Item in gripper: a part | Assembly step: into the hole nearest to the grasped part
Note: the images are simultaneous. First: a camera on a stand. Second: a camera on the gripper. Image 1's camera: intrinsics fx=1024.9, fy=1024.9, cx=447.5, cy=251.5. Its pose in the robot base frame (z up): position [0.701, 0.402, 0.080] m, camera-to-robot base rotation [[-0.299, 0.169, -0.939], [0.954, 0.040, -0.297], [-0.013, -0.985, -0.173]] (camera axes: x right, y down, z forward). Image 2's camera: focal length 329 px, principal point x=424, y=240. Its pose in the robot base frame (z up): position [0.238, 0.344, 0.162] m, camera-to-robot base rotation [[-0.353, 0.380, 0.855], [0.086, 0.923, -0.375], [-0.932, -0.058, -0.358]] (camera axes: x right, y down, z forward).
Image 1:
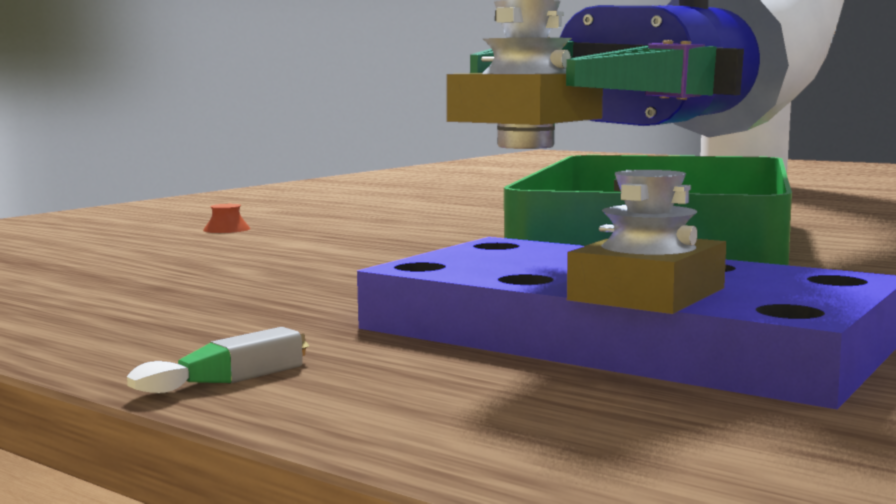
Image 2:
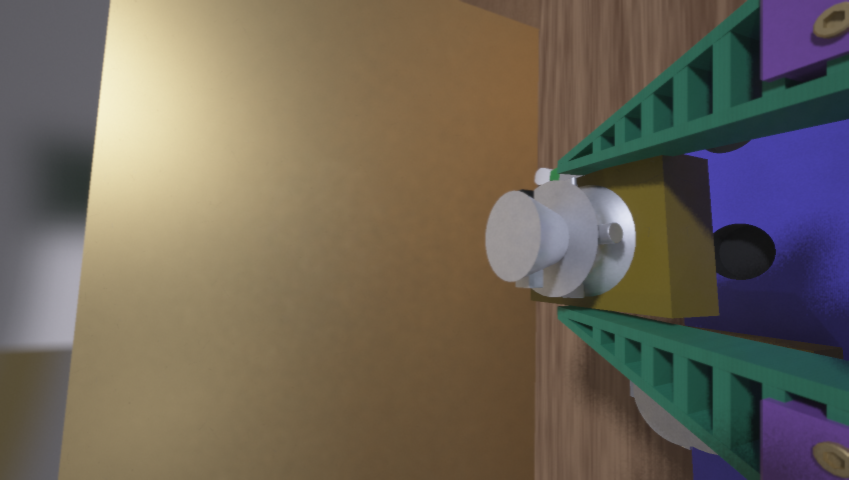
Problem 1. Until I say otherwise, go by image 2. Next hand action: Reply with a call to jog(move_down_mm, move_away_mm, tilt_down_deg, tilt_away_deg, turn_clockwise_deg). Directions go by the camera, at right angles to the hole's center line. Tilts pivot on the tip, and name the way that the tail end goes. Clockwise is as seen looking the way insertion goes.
jog(0.0, 0.1, -1, 0, 0)
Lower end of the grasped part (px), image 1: x=525, y=146
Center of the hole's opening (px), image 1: x=525, y=279
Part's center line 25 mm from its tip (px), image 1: x=526, y=82
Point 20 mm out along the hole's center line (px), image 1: x=525, y=230
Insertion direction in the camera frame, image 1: [0.01, 0.98, 0.17]
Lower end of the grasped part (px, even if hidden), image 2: x=645, y=244
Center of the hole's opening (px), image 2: x=737, y=251
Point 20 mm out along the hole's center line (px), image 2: x=706, y=249
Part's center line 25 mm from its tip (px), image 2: x=590, y=241
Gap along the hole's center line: 53.0 mm
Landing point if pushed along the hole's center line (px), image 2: x=737, y=251
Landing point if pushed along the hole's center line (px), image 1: x=525, y=279
